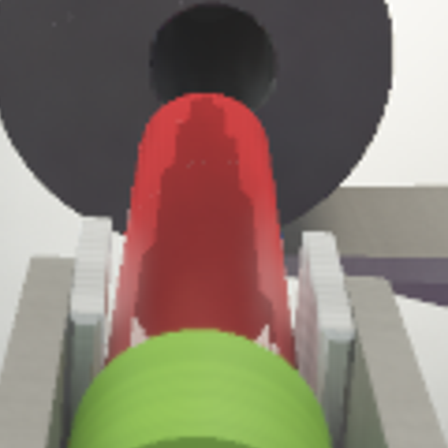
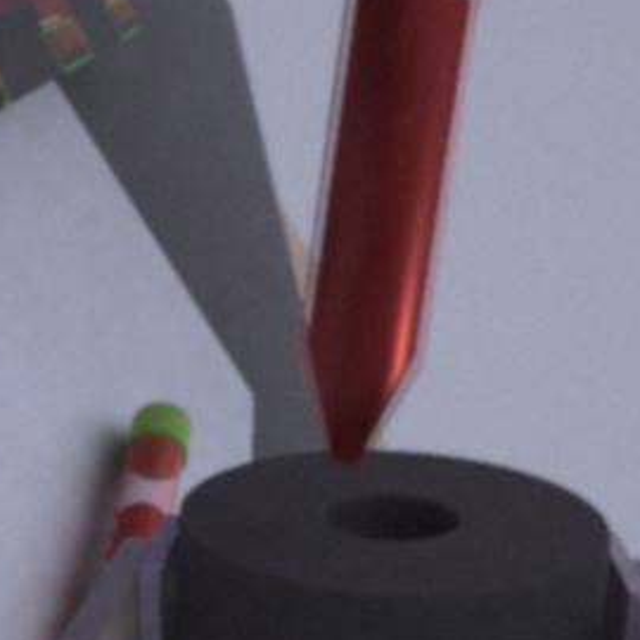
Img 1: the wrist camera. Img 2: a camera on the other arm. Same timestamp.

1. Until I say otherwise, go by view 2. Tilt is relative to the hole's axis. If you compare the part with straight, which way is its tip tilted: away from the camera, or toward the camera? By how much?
Toward the camera, 1.5 degrees
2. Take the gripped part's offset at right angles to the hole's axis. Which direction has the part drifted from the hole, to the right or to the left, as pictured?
It has drifted to the left.
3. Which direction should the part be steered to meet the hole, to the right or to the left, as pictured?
It should be steered to the right.
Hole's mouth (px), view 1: (212,65)
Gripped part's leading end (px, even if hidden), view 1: (204,124)
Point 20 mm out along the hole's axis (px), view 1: (216,131)
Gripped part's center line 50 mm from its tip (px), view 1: (202,295)
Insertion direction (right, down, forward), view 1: [0.02, -0.24, 0.97]
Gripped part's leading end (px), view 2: (343,466)
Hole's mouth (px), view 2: (390,514)
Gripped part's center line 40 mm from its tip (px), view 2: (400,88)
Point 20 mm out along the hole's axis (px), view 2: (400,330)
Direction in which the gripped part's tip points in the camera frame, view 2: [-0.15, 0.98, 0.12]
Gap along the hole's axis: 5 mm
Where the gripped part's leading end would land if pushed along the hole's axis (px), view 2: (341,510)
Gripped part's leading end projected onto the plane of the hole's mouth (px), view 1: (204,108)
